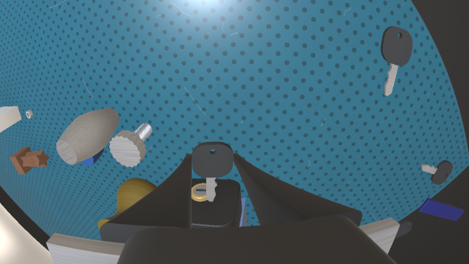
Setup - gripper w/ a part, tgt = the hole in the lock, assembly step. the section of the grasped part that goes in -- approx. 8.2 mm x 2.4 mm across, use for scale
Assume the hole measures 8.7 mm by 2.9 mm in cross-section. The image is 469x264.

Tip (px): (211, 200)
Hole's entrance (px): (201, 190)
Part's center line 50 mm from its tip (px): (213, 146)
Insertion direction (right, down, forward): [0.16, 0.89, 0.42]
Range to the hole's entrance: 19.3 cm
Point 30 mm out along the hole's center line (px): (195, 160)
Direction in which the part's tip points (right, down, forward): [0.01, 0.88, 0.48]
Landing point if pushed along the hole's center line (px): (211, 200)
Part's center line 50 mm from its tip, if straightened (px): (201, 145)
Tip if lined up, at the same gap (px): (201, 189)
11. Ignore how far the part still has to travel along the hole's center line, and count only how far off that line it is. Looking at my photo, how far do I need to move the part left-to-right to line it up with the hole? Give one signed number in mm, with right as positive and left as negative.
-6 mm
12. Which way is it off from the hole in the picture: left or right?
Right
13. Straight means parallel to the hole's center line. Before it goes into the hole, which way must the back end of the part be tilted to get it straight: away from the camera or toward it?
The back end must be tilted 4° away from the camera.
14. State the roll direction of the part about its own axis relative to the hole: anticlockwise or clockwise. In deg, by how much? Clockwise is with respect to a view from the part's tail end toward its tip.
Hard to tell from this view: probably between 8° clockwise and 30° anticlockwise. I'd look again from closer, or from another side.
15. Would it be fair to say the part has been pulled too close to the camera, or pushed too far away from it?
pulled
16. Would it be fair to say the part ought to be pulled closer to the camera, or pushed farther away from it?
pushed
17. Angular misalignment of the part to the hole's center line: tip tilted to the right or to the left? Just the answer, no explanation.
Left
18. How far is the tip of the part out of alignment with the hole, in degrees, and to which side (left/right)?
9 degrees, left
